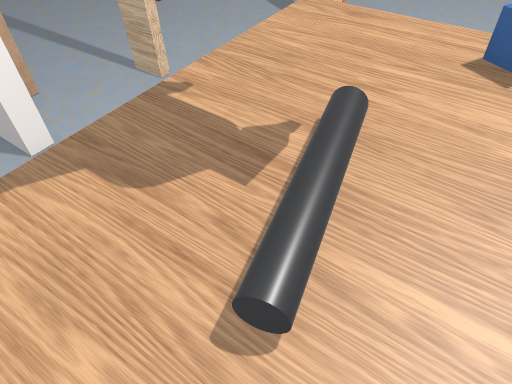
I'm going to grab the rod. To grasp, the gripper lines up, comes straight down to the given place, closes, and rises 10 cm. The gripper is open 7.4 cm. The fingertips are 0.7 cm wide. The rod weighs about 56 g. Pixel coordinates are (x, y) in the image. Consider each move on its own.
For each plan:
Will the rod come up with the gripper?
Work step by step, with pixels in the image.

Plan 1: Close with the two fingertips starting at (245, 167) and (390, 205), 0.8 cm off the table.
Way in: clear.
The fingers overlap it by 1.5 cm from their tips.
Width at the pads: 2.2 cm
Once gripped, the pads press on it head-on.
Weight: about 56 g
Center of mass: (316, 182), 0.2 cm horizontally from the middle of where it's gripped
The pads can hold that.
Answer: Yes.

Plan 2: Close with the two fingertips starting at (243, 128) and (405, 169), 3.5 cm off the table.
Way in: clear.
Between the pads: nothing. They close 1.1 cm short of it.
Answer: No.

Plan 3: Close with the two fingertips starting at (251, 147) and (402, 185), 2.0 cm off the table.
Way in: clear.
The fingers overlap it by 0.3 cm from their tips.
They meet a corner or a slope.
That's too steep for friction to hold.
Answer: No.

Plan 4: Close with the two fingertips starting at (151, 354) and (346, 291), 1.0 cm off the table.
Way in: clear.
The fingers overlap it by 1.3 cm from their tips.
They meet a corner or a slope.
That's too steep for friction to hold.
Answer: No.
